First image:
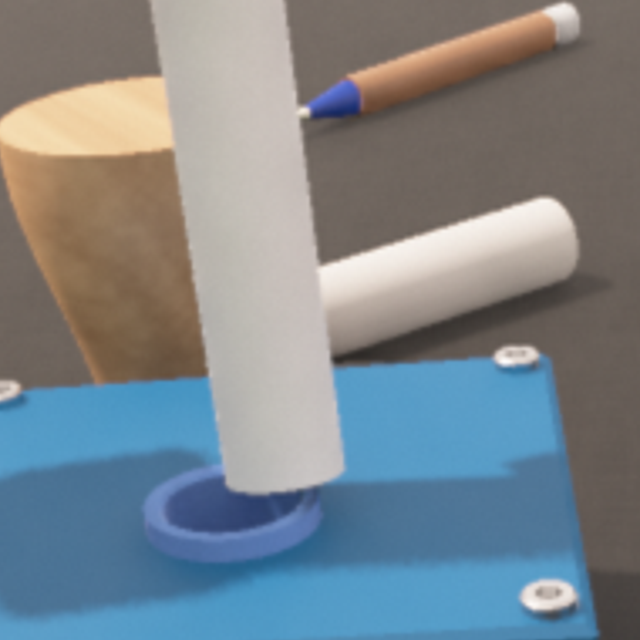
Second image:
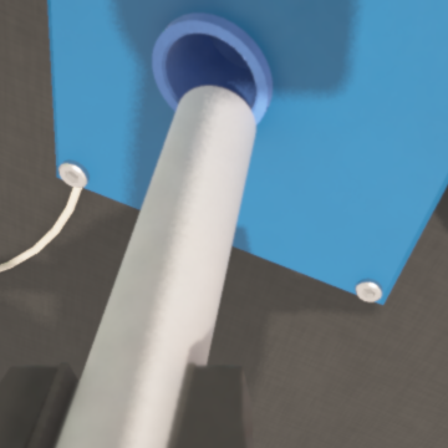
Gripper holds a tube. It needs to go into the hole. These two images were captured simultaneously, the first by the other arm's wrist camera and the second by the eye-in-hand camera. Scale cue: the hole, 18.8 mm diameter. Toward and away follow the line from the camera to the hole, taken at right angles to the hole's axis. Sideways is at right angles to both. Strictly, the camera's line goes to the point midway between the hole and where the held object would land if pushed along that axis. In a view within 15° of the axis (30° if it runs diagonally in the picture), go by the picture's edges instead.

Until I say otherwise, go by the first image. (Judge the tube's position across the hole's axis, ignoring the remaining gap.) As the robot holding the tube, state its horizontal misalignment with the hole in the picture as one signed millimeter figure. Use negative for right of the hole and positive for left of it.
-7.7 mm
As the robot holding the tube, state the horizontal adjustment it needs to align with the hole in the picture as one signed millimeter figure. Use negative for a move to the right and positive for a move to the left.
+7.7 mm
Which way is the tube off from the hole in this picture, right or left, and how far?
Right, 7.7 mm
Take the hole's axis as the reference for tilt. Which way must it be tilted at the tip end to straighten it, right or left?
left
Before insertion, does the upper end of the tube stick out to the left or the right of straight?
left
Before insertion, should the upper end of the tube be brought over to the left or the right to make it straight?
right
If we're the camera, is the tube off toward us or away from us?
away from us
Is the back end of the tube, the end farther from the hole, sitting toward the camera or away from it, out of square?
Away from it
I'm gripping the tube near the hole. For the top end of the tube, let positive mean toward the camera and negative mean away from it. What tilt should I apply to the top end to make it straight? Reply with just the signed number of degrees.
10.3
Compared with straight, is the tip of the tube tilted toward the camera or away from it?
The tip is tilted 10.3° toward the camera.
